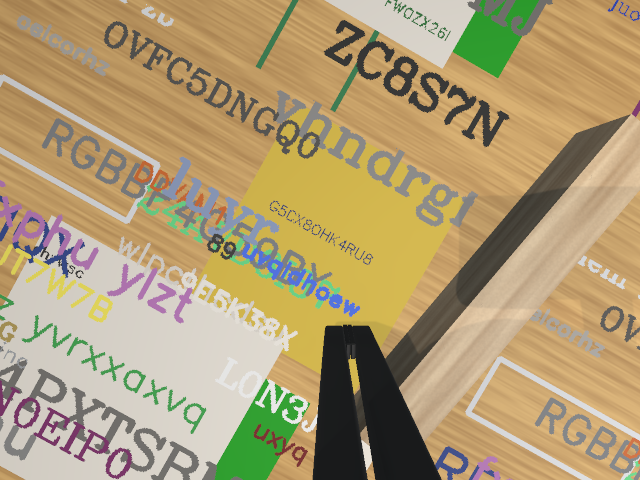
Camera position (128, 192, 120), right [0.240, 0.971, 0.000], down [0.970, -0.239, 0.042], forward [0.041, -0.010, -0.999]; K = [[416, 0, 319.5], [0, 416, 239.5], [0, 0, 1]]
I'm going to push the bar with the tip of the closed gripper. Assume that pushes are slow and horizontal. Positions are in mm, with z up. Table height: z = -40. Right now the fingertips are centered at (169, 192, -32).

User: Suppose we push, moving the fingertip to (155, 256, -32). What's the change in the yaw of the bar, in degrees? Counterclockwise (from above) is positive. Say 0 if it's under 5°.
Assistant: 0

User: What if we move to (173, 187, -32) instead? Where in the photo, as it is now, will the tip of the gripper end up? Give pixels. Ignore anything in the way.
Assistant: (335, 344)
